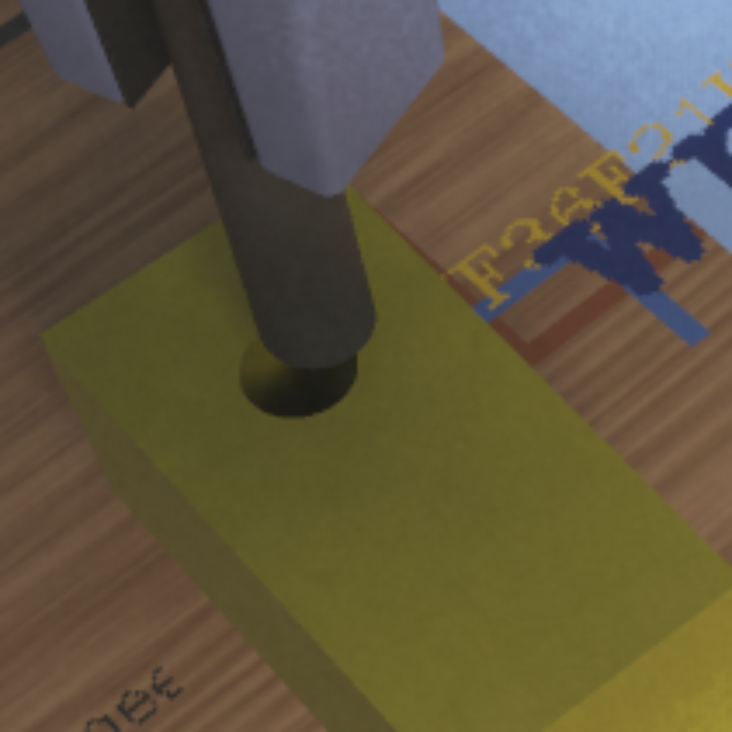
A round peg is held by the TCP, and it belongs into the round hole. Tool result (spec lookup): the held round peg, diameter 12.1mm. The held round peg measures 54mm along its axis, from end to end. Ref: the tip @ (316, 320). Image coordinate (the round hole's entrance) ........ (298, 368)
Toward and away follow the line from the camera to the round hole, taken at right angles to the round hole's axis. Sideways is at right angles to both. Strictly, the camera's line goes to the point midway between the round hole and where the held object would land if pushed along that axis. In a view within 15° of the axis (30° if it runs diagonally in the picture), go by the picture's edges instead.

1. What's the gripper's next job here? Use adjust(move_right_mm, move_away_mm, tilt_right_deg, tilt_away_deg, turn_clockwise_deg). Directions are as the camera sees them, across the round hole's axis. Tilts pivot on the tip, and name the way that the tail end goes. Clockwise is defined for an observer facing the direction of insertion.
adjust(-3.3, -2.9, -1, 0, 0)

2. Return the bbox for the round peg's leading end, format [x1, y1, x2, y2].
[257, 274, 375, 368]

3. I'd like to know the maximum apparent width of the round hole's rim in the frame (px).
121

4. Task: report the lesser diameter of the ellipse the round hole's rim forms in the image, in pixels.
96

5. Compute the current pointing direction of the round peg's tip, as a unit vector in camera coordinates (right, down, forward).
[-0.02, 0.48, 0.88]

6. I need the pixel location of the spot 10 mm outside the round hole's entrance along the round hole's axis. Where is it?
(279, 311)

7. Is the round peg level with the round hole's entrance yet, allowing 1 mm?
no

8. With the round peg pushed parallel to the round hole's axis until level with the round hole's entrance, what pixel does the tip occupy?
(322, 338)

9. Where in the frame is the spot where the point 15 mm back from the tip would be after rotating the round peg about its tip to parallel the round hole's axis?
(288, 229)

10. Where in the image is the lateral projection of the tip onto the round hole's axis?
(292, 351)

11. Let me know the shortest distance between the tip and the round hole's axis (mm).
4.4
